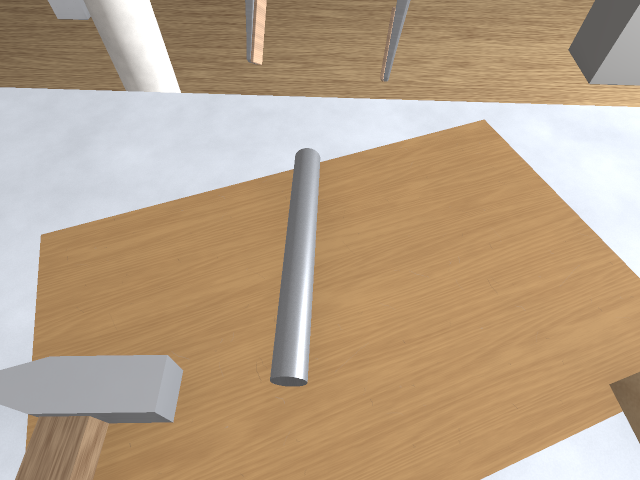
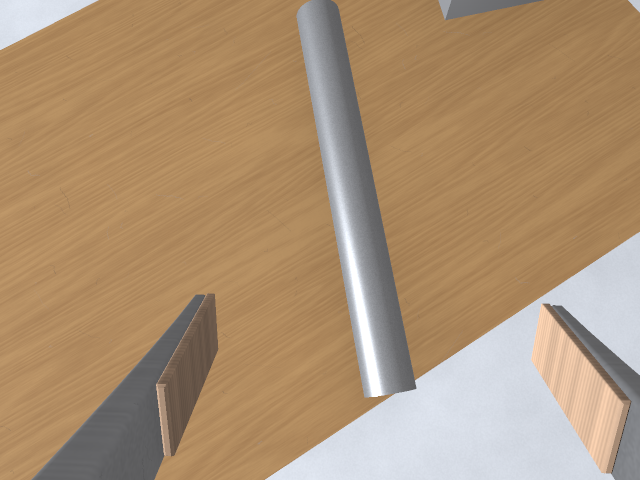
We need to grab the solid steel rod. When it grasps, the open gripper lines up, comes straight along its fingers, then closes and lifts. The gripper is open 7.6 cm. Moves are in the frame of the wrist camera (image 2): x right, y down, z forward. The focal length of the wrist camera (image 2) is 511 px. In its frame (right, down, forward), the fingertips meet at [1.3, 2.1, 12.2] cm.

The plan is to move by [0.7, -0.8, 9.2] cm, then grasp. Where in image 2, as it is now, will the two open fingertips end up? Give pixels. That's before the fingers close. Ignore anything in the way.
[277, 267] and [458, 272]

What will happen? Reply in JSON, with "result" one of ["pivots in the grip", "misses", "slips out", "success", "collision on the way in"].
{"result": "pivots in the grip"}

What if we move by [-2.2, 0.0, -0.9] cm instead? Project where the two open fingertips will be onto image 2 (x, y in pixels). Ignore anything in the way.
[108, 328] and [451, 339]

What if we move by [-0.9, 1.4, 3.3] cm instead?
[208, 349] and [457, 357]

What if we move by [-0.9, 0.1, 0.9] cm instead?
[190, 318] and [485, 328]

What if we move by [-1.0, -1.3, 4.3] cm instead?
[212, 261] and [447, 268]

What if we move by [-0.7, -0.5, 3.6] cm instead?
[216, 287] and [462, 294]

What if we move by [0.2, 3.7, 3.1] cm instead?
[242, 428] and [497, 438]
